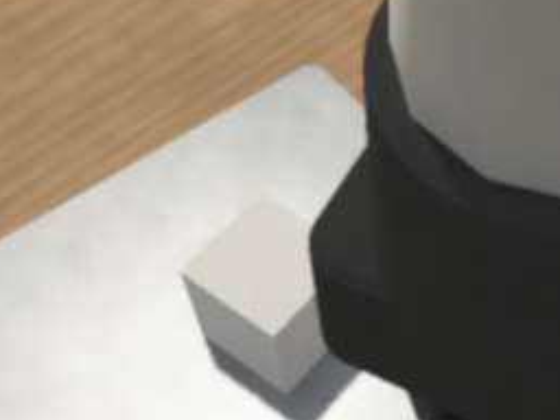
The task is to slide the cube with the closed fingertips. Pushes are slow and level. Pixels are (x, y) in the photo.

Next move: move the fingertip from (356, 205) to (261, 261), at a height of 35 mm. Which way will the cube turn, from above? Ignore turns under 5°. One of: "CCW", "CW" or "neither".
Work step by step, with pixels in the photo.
In the photo, it goes mostly left.
The center of mass is at (274, 294). Projected to the push's height, it's at (272, 284).
The push's line passes above the center of mass.
Pushing left, above the center of mass, turns it counterclockwise.
Answer: CCW
